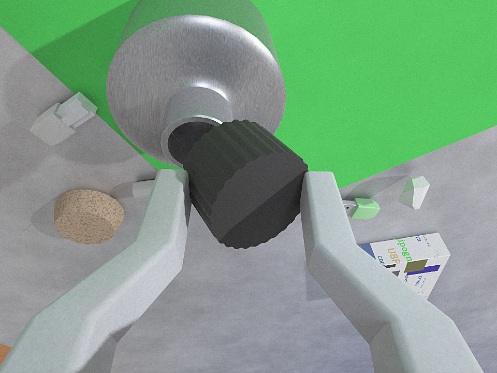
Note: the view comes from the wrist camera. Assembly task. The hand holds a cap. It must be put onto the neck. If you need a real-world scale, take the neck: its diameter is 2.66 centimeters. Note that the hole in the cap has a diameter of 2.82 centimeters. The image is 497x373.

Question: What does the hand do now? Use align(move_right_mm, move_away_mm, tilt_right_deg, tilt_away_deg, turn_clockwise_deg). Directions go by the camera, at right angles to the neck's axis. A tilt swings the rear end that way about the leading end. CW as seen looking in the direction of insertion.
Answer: align(-10.8, 4.5, -24, 10, 0)
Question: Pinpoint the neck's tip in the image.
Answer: [198, 146]
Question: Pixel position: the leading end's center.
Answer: [230, 167]
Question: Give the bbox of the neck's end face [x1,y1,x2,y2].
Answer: [162, 116, 233, 171]
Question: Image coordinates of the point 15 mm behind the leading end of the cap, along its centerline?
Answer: [253, 192]
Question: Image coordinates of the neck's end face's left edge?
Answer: [162, 146]
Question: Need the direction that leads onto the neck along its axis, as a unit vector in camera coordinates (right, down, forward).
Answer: [-0.09, -0.73, 0.68]
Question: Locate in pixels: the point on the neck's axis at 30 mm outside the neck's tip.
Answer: [196, 210]
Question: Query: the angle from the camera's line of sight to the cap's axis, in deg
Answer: 42 deg
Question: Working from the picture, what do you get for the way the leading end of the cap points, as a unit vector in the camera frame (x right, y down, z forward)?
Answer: [-0.50, -0.54, 0.68]
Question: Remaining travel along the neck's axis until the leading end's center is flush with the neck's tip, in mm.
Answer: 16.0 mm
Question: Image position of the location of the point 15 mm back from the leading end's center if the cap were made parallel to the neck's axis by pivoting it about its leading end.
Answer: [232, 202]
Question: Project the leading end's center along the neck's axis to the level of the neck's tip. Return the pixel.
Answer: [228, 136]
